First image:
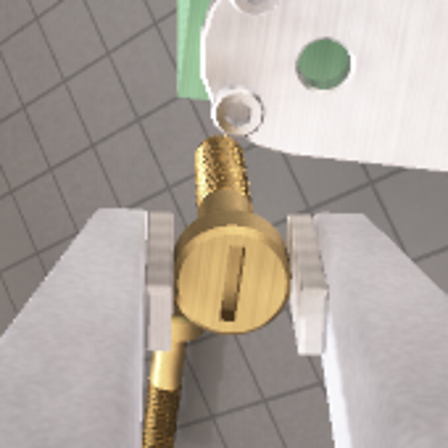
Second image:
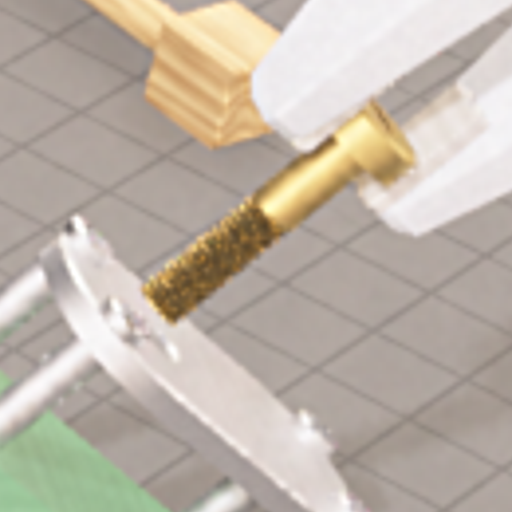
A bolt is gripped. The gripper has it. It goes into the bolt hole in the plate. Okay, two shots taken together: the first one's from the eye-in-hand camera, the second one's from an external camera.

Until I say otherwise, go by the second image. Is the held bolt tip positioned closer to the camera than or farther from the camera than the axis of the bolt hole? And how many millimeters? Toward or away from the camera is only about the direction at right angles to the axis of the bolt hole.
16 mm closer

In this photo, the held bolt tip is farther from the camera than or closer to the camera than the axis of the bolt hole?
Closer

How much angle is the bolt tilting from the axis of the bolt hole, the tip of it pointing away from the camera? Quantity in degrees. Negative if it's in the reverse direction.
-1

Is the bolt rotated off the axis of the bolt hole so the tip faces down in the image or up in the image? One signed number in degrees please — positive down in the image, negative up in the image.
1
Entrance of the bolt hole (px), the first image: [325, 65]
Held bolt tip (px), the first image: [219, 157]
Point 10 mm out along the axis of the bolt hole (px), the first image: [335, 95]
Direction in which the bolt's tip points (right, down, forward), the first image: [0.03, -0.26, 0.97]
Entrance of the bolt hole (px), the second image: [157, 338]
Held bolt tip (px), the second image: [157, 307]
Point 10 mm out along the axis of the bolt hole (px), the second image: [226, 282]
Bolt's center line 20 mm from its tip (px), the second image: [299, 189]
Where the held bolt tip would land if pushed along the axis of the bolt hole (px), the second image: [117, 339]
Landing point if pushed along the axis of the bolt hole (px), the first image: [217, 138]
